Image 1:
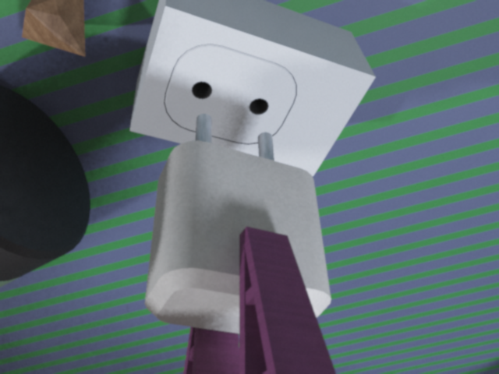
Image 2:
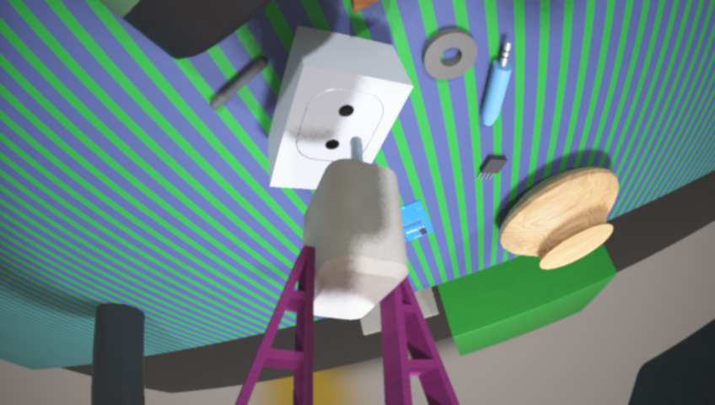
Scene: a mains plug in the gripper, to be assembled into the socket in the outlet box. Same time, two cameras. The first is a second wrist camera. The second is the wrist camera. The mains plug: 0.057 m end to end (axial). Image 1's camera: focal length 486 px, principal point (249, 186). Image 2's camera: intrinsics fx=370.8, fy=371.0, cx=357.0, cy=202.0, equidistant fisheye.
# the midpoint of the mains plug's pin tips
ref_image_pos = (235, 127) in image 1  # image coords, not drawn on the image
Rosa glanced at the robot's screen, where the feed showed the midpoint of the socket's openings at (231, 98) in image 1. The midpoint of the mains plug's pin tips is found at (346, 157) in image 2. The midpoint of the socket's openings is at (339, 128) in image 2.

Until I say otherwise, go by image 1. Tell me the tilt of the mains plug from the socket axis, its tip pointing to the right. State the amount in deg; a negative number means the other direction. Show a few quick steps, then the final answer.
Tip at (235, 127)
50 mm back along its center line: (238, 285)
If it were straight, that would be at (252, 265)
The difference has a component of 16.5 px to the left
At about 4.57 px/mm, that's 16.5 / 4.57 = 3.6 mm
Its back end leans asin(3.6 / 50) = 4° that way, so its tip points to the right
So: 4
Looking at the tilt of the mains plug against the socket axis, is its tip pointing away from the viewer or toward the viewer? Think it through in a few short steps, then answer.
If it were straight, the mains plug would be seen about 36° from end-on
It's seen about 45° from end-on
Its back end leans 45 - 36 = 9° away from the viewer, so its tip points toward the viewer
So: toward
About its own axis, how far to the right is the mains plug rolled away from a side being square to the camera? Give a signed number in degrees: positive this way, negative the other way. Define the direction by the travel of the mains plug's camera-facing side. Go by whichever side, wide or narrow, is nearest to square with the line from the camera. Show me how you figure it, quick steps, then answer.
Across its tip, its midline runs from (197, 116) to (271, 137)
Square to the camera, that would run from (195, 127) to (275, 126)
So it's rolled about 24° to the right
So: 24
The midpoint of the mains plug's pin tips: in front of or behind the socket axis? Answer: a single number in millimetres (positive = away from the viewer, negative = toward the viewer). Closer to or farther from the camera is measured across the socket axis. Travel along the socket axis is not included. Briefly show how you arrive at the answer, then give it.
Image 1: tip at (235, 127), socket at (231, 98)
Image 2: tip at (346, 157), socket at (339, 128)
Let g be the gap along the axis, d the offset away from image 1's camera, and s the offset to the right in image 1
s ≈ 0.3 mm
In image 1 it looks 8.2 mm out along the axis: 0.54 g + 0.84 d = 8.2
In image 2 it looks 11.3 mm out along the axis: 0.7 g - 0.01 d + 0.72 s = 11.3
Solving: g = 15.8 mm, d = -0.4 mm
So: -0.4
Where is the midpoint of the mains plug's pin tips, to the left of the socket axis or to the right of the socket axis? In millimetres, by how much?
0.3 mm right
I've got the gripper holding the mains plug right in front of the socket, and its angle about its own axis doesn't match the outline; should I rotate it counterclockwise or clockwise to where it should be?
Rotate it 2° counterclockwise.
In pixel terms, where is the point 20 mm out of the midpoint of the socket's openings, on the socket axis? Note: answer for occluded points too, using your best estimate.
(235, 137)
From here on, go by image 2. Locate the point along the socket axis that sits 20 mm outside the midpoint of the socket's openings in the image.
(347, 164)
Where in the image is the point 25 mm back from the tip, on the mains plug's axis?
(347, 209)
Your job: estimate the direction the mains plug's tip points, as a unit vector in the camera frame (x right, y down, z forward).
[-0.03, -0.79, 0.62]
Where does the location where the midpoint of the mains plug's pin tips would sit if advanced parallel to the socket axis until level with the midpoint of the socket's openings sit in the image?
(340, 128)
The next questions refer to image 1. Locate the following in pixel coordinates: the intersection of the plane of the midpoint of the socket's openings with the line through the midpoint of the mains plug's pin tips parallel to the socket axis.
(231, 97)
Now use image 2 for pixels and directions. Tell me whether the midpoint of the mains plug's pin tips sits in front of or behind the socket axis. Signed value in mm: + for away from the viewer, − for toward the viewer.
0.3
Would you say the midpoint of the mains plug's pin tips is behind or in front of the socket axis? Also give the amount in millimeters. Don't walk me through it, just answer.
0.3 mm behind
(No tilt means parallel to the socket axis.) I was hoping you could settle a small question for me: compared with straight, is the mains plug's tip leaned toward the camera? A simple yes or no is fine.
No
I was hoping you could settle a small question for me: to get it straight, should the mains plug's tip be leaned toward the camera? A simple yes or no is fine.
Yes
